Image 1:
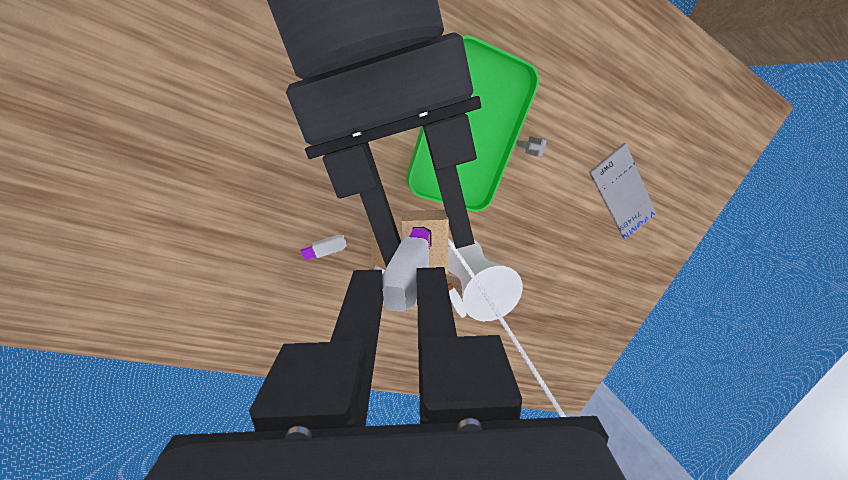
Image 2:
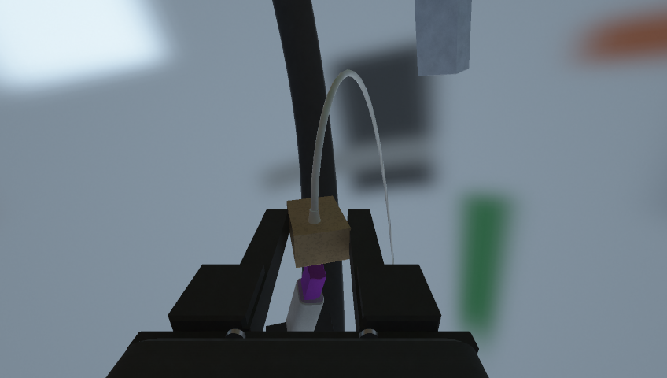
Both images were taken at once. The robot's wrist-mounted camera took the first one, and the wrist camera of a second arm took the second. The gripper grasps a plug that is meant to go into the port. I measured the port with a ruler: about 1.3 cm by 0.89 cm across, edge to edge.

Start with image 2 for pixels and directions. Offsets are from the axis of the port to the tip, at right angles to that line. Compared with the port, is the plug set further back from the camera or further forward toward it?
Further forward

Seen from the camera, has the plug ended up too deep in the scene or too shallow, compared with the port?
Too shallow

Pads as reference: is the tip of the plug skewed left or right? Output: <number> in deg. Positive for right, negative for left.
13.8
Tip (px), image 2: (316, 269)
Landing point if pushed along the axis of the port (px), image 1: (421, 233)
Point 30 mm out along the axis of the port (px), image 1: (423, 263)

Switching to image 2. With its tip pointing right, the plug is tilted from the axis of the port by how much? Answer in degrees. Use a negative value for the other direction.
14.3

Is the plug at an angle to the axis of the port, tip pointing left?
No
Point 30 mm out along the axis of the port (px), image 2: (316, 297)
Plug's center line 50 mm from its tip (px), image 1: (395, 296)
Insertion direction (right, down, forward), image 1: [-0.03, -0.40, 0.92]
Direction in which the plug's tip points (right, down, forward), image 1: [0.21, -0.46, 0.87]
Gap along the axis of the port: 7.8 mm
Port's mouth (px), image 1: (422, 238)
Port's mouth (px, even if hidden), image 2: (315, 253)
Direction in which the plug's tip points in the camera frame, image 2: [0.25, -0.87, -0.42]
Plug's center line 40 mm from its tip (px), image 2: (300, 322)

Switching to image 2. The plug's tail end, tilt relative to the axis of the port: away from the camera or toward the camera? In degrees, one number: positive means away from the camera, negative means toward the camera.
1.7

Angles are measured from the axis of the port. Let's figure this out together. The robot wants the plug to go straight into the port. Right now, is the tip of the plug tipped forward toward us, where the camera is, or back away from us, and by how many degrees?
Forward toward us, 1.7 degrees.
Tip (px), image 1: (422, 239)
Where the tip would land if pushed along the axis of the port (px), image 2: (316, 257)

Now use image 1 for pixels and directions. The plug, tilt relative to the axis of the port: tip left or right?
Right

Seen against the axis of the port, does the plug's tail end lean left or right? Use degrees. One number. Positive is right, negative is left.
-14.0
